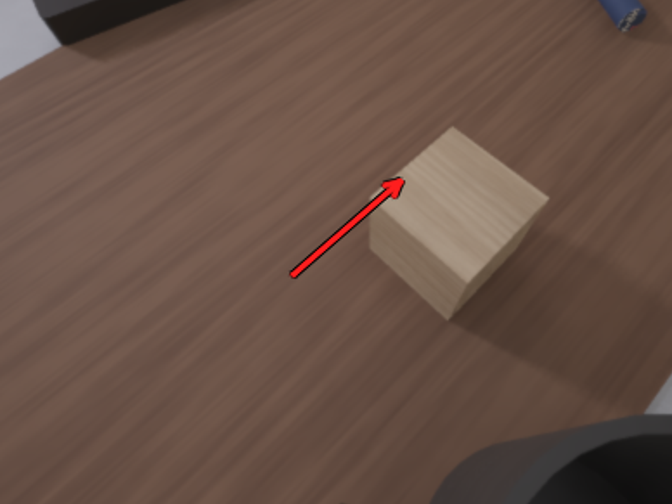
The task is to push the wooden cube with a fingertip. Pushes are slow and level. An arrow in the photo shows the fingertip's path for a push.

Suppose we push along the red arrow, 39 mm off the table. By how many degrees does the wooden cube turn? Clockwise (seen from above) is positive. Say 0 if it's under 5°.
32
